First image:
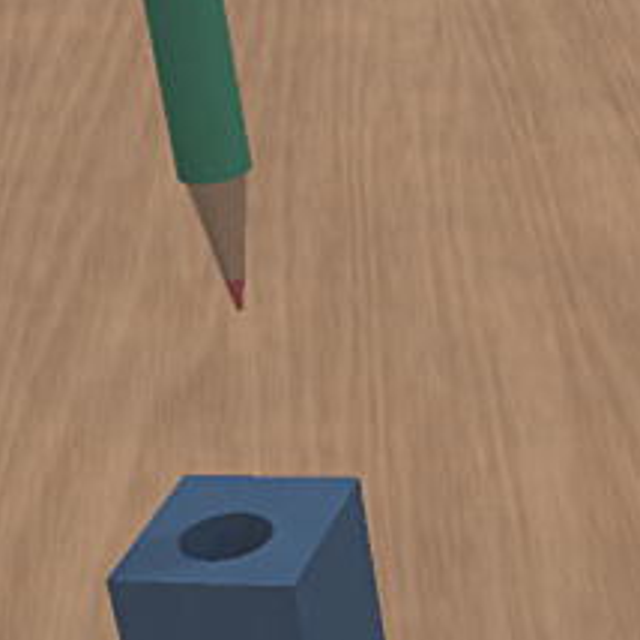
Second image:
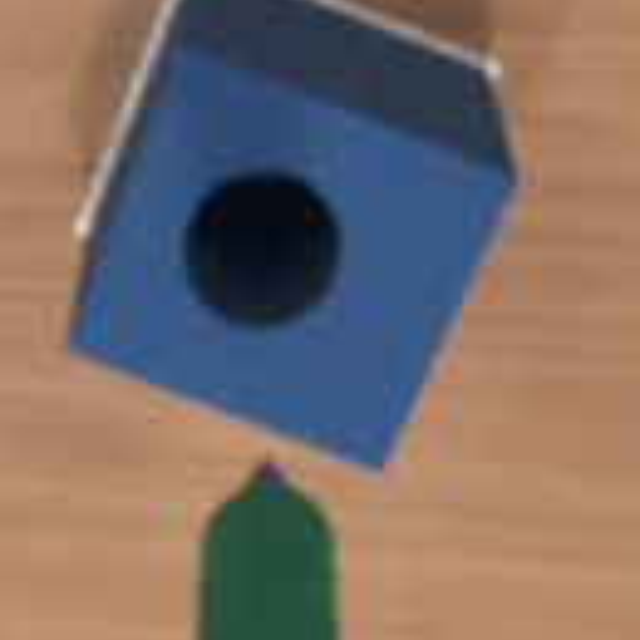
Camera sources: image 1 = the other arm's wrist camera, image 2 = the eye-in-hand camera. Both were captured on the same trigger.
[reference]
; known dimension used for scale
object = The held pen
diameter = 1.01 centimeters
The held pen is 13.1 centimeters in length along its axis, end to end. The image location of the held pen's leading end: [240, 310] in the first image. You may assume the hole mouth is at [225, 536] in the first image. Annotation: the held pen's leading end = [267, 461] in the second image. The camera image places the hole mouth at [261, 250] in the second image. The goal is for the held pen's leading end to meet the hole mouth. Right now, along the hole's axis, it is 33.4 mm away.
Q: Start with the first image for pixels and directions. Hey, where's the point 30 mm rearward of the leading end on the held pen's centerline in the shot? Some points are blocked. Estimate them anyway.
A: [200, 92]
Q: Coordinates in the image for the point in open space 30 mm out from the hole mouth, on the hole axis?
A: [187, 345]
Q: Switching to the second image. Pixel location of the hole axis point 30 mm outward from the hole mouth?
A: [260, 352]
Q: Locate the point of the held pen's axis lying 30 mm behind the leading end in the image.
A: [267, 599]
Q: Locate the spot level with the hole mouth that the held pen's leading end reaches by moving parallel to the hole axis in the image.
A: [268, 338]
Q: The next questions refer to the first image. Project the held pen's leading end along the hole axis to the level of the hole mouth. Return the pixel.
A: [279, 525]
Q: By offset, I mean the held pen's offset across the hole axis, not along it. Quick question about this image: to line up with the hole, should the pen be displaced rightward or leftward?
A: It should be displaced leftward.
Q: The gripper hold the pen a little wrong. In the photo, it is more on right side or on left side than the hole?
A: Right side
